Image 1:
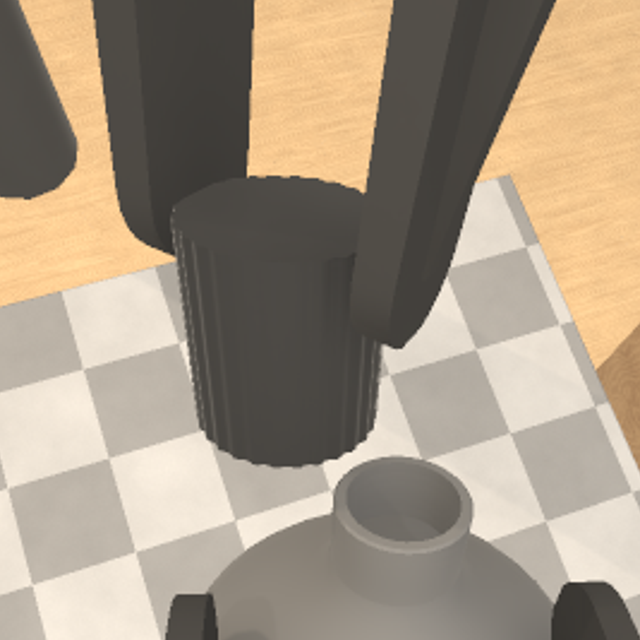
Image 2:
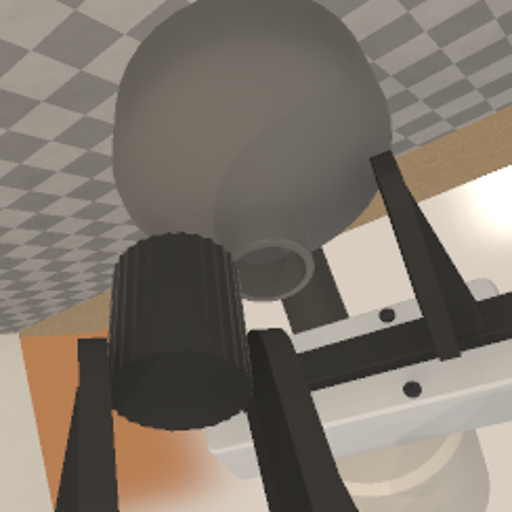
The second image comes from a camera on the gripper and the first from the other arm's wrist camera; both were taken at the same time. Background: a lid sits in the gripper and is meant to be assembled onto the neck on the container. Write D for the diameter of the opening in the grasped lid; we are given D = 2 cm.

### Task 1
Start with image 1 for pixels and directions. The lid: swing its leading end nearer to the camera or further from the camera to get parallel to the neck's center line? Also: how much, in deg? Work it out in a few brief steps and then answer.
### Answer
If it were straight, the lid would be seen about 54° from end-on
It's seen about 54° from end-on
Its rear end leans 54 - 54 = 0°
So: 0°

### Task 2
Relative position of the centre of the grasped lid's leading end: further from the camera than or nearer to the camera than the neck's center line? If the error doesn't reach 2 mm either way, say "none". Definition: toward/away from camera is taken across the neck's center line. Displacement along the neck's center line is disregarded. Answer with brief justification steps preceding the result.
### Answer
Image 1: leading end at (287, 410), neck at (403, 499)
Image 2: leading end at (175, 278), neck at (268, 273)
Let g be the gap along the axis, d the offset away from image 1's camera, and s the offset to the right in image 1
s ≈ -16.4 mm
In image 1 it looks 10.1 mm out along the axis: 0.74 g + 0.67 d + 0.08 s = 10.1
In image 2 it looks -2.1 mm out along the axis: 0.73 g - 0.67 d - 0.1 s = -2.1
Solving: g = 5.2 mm, d = 11.3 mm
So: further
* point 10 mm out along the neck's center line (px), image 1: (412, 440)
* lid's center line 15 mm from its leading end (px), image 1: (285, 310)
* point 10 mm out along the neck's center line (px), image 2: (274, 310)
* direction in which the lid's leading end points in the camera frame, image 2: [0.00, -0.74, 0.68]
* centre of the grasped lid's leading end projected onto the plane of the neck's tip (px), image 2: (174, 259)
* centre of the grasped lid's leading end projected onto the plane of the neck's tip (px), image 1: (288, 440)

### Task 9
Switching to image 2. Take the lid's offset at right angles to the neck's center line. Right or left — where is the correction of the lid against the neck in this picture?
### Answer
Right

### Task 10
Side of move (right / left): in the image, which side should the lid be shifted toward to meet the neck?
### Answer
Right
